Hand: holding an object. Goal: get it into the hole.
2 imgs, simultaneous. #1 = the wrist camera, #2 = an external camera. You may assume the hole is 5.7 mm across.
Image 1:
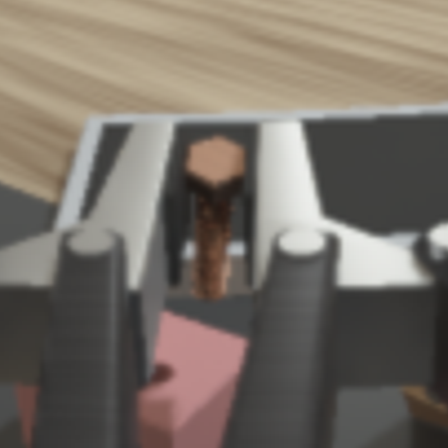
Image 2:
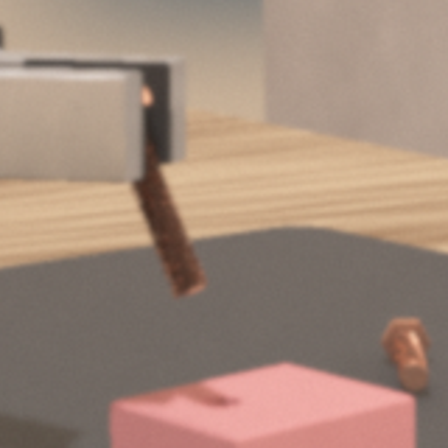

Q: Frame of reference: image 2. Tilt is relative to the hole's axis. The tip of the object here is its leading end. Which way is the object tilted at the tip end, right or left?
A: Right

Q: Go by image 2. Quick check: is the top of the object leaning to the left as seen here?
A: Yes.

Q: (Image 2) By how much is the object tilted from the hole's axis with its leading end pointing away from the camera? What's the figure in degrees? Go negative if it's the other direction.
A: -1

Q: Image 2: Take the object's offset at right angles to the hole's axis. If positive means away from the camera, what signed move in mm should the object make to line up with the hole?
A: +8.0 mm

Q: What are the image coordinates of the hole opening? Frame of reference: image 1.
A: [156, 372]

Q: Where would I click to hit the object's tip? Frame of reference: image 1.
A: [209, 288]

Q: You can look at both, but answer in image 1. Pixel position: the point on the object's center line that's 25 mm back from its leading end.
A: [215, 176]

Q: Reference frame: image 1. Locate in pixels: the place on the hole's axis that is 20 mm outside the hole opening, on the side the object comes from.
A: [147, 265]

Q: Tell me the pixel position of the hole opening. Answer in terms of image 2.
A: [220, 401]

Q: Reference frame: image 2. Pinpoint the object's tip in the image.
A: [190, 290]

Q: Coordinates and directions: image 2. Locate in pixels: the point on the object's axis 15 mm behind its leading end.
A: [147, 181]

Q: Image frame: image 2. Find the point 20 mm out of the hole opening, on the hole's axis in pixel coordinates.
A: [219, 251]

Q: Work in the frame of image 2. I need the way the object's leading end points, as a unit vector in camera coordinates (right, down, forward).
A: [0.36, 0.93, 0.06]

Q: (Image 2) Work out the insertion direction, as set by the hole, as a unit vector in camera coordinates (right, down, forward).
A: [0.00, 1.00, 0.07]

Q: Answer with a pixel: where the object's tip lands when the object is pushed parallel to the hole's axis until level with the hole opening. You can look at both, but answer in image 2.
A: [191, 418]

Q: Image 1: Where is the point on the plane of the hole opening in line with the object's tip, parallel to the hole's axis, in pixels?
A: [214, 376]

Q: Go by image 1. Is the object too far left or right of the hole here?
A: right

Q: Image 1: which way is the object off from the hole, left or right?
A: right
